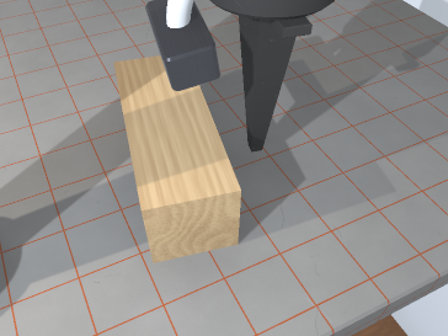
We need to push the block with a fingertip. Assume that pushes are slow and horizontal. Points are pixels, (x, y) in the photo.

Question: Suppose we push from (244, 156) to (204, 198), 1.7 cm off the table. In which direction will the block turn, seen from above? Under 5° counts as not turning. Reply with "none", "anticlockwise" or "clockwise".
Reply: clockwise
